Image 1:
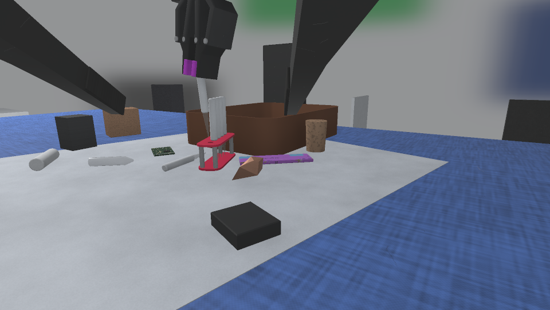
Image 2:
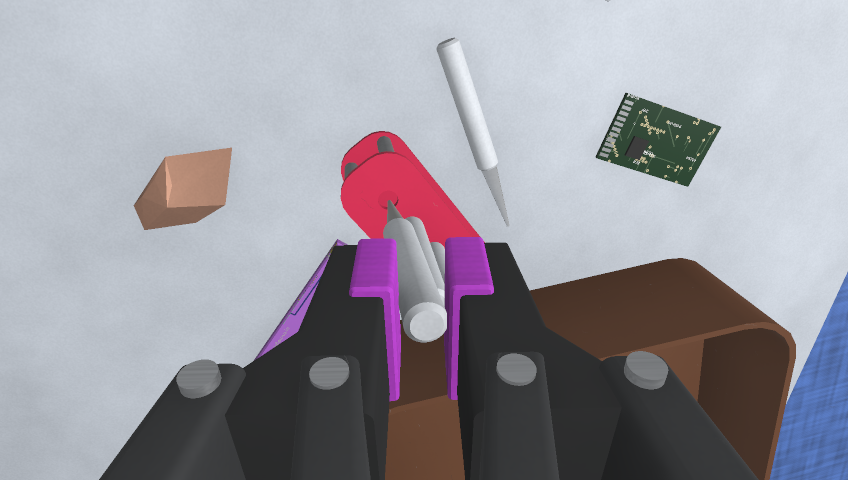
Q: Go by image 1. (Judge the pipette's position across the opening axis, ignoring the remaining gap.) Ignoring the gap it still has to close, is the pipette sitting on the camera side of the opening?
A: Yes
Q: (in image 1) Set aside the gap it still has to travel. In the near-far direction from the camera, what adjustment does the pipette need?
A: Move it farther from the camera.
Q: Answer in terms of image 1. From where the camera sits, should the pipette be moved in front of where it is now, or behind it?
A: behind
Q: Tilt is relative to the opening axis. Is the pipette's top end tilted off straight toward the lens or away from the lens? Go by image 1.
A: Toward the lens, 2 degrees.
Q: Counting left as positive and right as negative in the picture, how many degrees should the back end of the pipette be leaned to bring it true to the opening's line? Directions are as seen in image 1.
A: -4°
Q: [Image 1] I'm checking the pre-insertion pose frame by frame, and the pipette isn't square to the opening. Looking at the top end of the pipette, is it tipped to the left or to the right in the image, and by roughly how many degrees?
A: To the left, about 4°
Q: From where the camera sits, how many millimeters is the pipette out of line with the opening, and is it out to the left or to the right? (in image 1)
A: 2 mm, to the left
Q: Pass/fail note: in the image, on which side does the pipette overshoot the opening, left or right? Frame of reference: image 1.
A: Left
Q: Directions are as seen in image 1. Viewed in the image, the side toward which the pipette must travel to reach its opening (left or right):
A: Right
